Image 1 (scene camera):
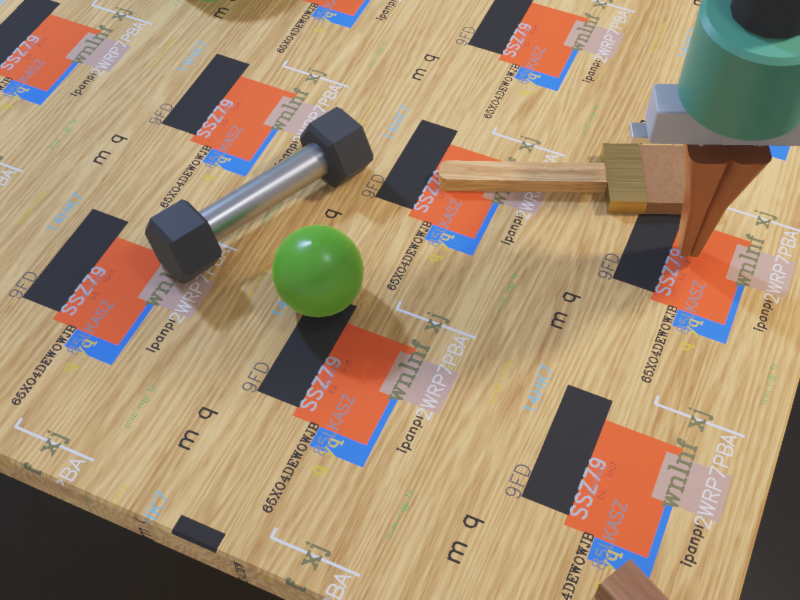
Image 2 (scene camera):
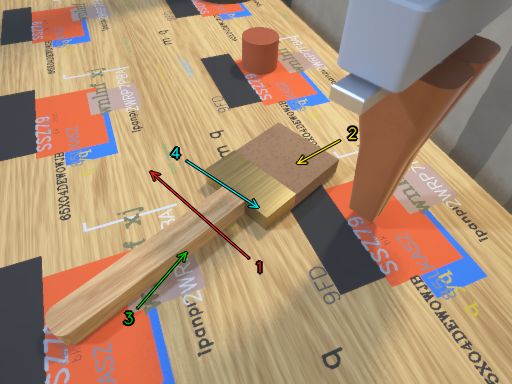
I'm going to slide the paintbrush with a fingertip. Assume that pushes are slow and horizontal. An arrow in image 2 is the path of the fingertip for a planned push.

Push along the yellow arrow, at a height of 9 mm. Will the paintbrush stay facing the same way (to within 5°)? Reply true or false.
true

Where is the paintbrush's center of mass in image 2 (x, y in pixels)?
(234, 199)
